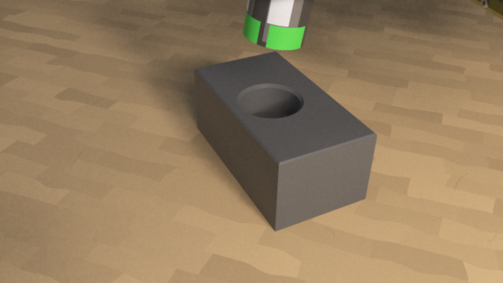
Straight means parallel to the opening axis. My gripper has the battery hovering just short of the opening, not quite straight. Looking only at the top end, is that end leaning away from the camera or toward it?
Away from the camera.
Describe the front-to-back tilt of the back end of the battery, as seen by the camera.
Leaning away from the camera
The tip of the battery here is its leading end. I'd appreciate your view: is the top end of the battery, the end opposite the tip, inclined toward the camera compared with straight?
No
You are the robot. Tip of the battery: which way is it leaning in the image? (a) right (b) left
b
